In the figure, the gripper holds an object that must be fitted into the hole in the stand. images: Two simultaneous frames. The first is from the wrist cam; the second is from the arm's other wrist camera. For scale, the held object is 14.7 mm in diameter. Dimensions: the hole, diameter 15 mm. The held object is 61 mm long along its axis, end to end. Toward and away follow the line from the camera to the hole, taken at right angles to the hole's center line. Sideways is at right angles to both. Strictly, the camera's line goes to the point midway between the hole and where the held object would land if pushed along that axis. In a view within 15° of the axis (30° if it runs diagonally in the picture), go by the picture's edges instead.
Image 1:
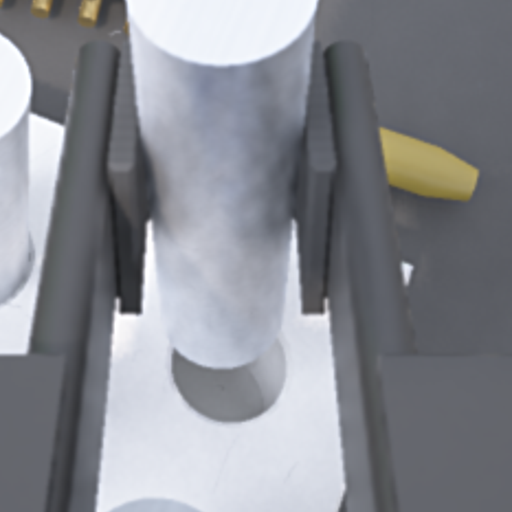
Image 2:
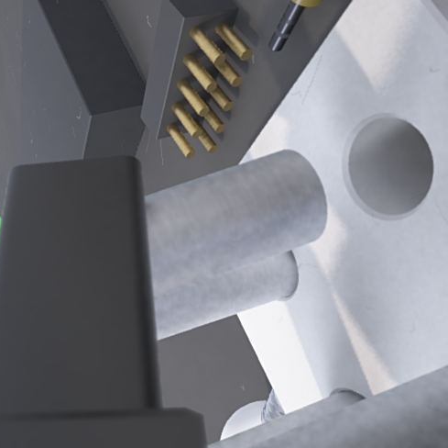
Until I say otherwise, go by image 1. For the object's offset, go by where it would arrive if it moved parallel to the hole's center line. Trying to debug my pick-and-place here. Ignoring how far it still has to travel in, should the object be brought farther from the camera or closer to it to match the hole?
Closer

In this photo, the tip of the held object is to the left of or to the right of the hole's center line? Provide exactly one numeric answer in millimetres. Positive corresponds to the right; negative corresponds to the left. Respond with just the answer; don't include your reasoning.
-3.5

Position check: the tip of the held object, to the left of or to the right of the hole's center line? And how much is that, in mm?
left, 3.5 mm

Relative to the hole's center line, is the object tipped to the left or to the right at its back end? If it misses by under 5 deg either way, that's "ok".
left

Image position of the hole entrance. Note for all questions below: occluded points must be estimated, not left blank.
(230, 362)

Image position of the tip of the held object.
(221, 308)

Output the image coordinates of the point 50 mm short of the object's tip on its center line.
(221, 69)

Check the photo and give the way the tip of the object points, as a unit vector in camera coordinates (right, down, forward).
[0.00, 0.56, 0.83]

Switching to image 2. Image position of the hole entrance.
(383, 168)

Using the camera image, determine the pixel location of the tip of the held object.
(295, 196)

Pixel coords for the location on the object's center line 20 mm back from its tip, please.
(174, 238)

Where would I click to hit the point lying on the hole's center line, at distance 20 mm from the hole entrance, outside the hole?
(273, 198)

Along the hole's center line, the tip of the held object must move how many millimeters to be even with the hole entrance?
13.6 mm

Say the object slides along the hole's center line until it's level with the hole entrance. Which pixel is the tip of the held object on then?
(366, 176)

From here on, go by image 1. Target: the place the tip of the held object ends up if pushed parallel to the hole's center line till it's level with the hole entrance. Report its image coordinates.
(207, 346)

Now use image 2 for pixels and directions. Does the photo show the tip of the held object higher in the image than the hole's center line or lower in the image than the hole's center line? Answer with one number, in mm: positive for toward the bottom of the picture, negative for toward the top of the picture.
0.5

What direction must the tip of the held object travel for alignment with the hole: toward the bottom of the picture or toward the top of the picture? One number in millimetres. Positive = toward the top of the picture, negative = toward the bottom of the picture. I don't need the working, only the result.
0.5

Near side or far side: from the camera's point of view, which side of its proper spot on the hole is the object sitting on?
Far side
